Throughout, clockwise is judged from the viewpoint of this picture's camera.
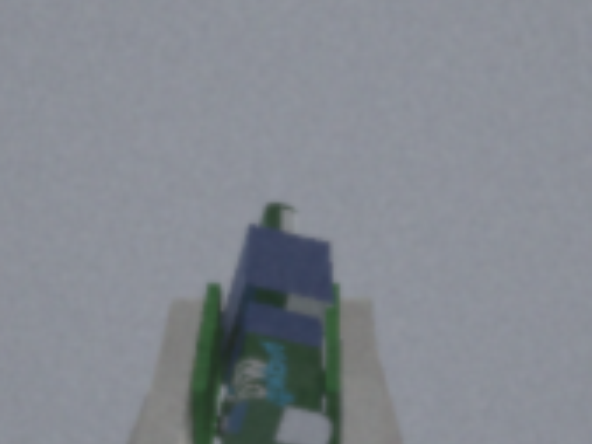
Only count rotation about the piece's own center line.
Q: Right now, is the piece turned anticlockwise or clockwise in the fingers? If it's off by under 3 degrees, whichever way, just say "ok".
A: clockwise
